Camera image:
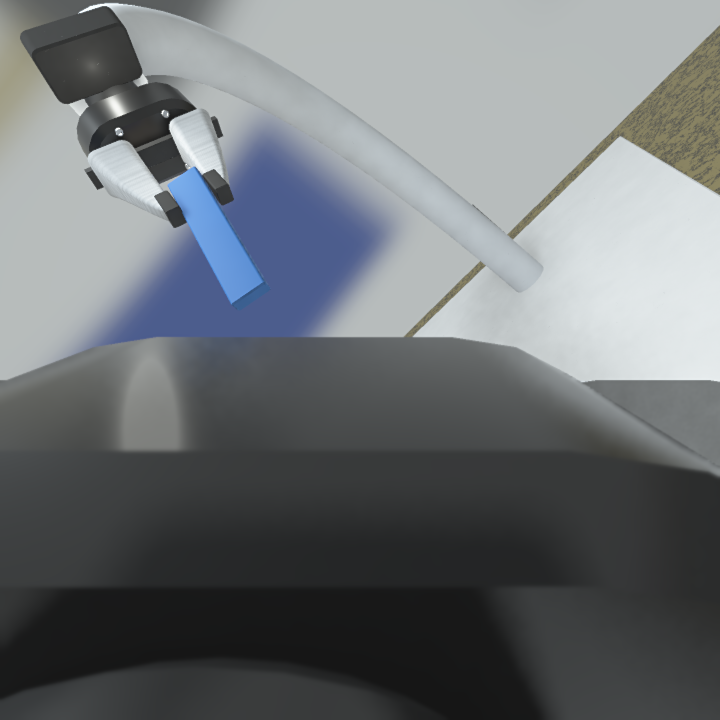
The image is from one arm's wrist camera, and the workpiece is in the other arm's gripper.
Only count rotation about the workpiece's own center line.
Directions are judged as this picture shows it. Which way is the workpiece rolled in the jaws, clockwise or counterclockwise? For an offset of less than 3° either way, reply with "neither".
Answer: Counterclockwise
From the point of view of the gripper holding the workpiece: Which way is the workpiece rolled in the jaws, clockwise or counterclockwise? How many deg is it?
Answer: 16° clockwise
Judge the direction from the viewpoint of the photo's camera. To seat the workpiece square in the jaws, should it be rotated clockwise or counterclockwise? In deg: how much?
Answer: 16° clockwise
